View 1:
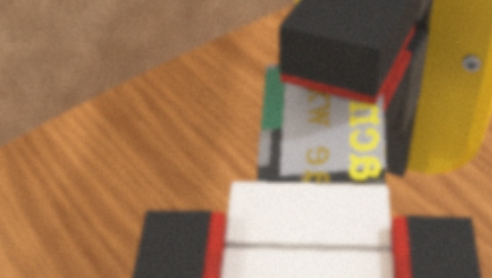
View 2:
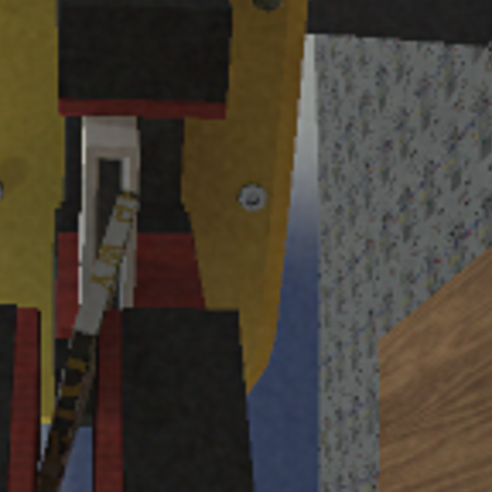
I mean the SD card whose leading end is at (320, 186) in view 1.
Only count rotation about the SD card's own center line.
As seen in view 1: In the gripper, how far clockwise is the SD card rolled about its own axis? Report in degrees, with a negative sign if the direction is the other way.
-11
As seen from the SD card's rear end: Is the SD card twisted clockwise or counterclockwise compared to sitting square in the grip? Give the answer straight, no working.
clockwise
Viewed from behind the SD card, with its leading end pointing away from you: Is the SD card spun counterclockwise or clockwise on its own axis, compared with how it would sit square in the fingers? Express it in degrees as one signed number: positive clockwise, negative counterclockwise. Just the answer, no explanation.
+11
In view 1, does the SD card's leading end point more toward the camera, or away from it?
toward
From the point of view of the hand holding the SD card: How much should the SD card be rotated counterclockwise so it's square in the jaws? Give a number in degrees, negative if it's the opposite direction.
+11
